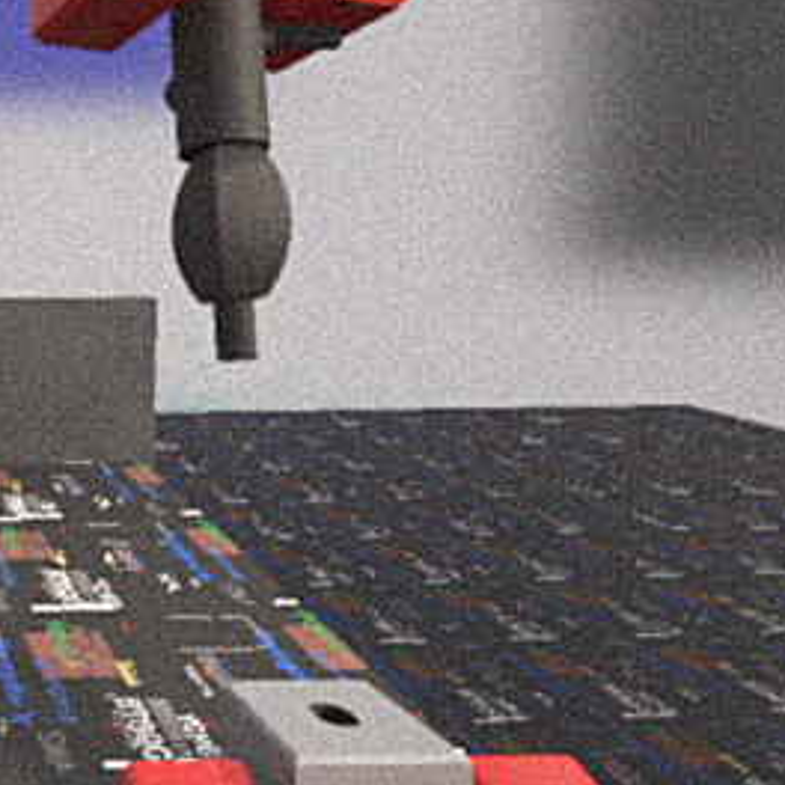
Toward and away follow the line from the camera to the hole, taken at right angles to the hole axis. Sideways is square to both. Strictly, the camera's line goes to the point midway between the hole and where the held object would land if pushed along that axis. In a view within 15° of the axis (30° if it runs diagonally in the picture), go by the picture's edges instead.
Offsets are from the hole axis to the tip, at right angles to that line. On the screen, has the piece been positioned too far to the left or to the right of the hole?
It has been positioned too far to the left.

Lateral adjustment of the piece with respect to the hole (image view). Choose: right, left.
Right

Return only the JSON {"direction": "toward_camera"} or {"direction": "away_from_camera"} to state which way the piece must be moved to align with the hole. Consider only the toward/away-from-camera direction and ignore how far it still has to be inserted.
{"direction": "toward_camera"}

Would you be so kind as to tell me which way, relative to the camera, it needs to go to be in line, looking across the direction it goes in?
Toward the camera

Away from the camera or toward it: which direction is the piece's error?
Away from the camera.

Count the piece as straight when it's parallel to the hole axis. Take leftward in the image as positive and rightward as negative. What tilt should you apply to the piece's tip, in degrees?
3°

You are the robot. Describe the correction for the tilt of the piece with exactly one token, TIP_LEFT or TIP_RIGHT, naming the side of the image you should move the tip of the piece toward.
TIP_LEFT

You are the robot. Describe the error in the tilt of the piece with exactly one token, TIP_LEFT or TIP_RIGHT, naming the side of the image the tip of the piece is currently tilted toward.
TIP_RIGHT

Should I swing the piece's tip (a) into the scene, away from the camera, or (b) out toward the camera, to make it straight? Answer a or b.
a

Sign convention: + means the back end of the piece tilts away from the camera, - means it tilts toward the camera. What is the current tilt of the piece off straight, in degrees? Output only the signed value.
+6

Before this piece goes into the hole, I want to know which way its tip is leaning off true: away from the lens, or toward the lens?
Toward the lens
